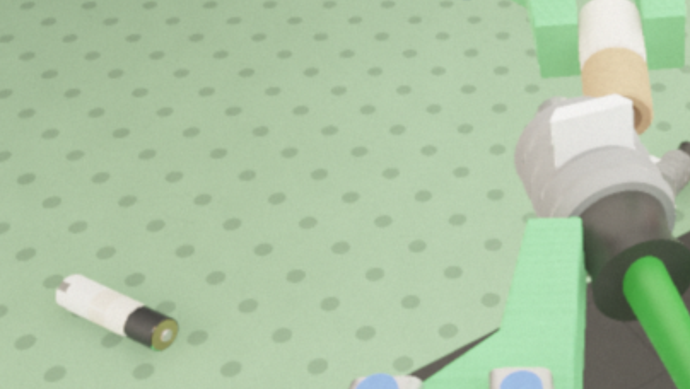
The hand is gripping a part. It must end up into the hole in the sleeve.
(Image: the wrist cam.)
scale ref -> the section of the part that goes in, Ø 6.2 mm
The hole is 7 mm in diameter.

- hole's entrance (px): (619,119)
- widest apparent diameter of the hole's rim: 45 px
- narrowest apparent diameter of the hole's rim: 32 px
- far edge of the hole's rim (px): (620,135)
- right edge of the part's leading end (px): (573,108)
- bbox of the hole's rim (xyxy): [596, 102, 642, 135]
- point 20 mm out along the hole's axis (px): (630,218)
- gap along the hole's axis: 1.0 mm
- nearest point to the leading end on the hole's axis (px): (620,123)
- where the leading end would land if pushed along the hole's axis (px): (554,108)
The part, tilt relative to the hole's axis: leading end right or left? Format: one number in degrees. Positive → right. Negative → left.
-15.6
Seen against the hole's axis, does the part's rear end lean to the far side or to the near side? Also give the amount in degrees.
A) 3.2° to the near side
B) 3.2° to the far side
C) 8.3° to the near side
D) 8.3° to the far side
C
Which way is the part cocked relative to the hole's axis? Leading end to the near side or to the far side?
far side
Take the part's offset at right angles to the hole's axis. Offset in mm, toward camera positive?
3.3 mm
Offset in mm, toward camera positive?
3.3 mm
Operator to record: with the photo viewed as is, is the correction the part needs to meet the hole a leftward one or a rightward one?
Rightward
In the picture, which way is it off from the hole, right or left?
left
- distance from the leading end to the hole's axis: 10.3 mm
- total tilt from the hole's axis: 17.6°
